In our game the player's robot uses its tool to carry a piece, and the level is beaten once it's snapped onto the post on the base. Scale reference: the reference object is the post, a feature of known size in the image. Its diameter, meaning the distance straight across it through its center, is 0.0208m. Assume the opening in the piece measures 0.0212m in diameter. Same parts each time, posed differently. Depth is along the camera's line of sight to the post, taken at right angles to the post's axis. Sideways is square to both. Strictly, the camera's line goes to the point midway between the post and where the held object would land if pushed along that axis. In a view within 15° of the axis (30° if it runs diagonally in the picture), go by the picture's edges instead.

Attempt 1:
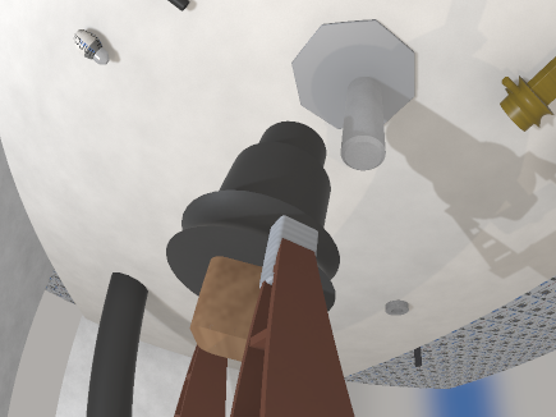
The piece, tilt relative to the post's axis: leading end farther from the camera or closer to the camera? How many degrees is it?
Farther, 1°

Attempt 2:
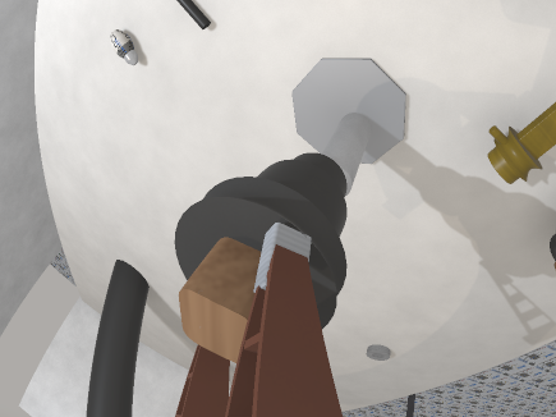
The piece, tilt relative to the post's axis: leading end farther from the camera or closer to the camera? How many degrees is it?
Farther, 9°

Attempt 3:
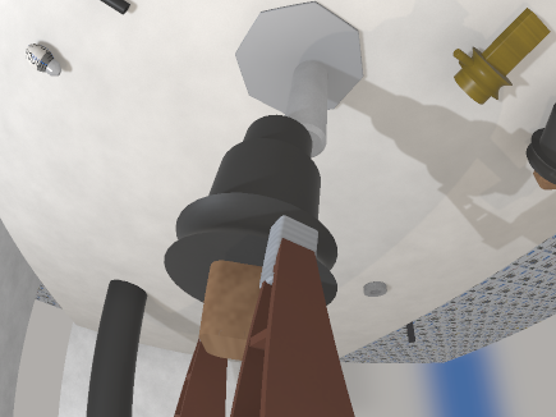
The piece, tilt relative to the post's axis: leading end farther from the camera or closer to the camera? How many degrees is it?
Farther, 2°

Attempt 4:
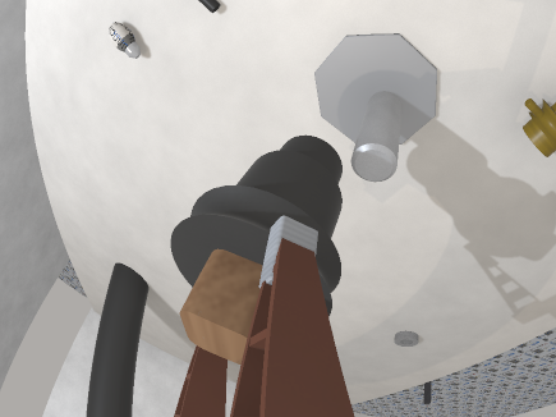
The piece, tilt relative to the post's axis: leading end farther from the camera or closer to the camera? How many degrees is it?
Farther, 2°

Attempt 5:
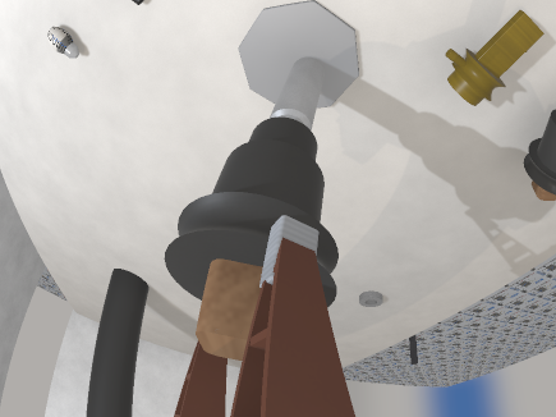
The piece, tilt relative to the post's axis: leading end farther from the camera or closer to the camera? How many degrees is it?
0°

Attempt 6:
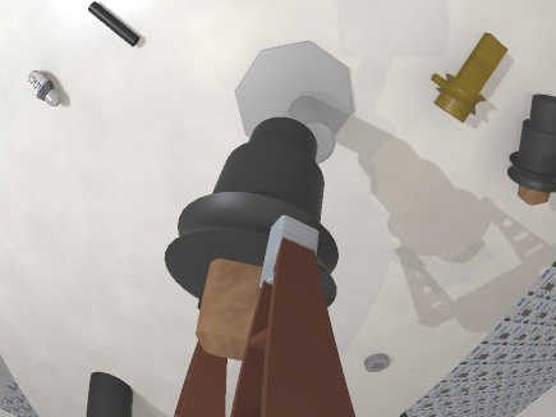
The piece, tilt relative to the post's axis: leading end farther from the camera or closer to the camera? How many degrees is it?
Closer, 16°

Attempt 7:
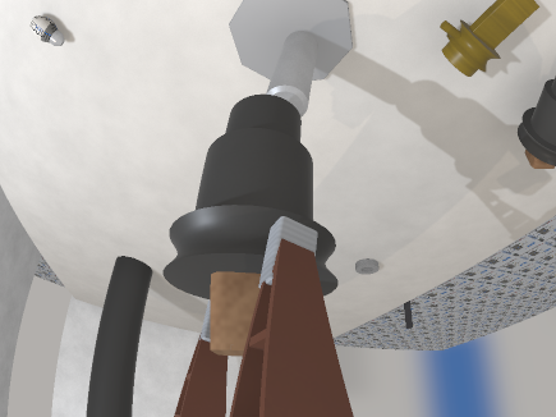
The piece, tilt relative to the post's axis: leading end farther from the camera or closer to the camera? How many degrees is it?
Closer, 5°

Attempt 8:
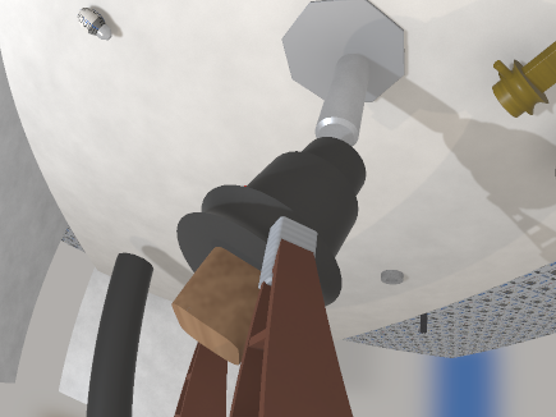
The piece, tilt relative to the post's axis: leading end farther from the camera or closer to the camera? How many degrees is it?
Farther, 11°
